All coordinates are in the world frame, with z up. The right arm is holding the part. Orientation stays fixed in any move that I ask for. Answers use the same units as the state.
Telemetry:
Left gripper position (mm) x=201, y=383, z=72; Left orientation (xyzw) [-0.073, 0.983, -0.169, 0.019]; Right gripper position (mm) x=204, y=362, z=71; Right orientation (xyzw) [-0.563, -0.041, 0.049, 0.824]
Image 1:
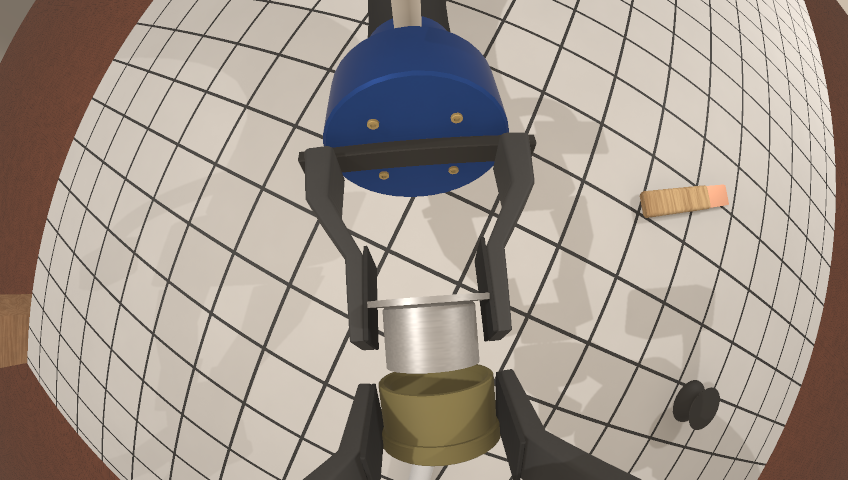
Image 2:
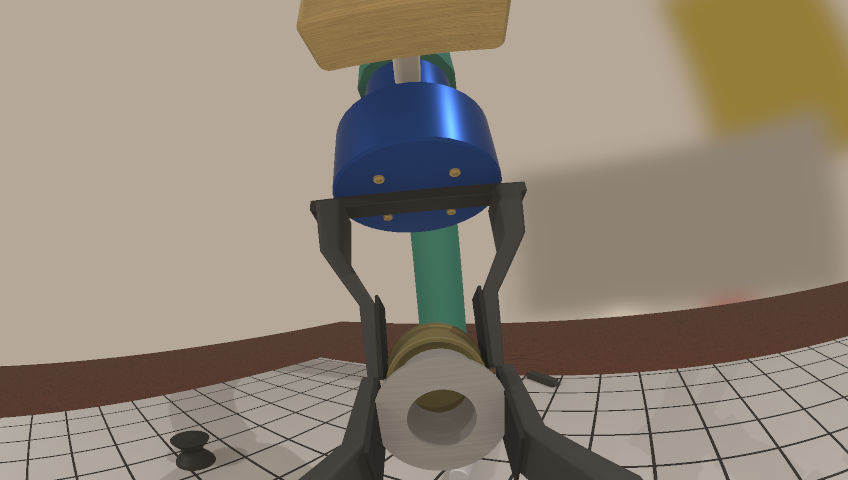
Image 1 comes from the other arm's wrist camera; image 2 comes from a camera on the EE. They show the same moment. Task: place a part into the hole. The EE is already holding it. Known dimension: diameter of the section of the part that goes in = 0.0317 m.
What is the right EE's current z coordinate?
71 mm
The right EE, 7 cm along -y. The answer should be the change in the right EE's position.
x=0, y=-70, z=0
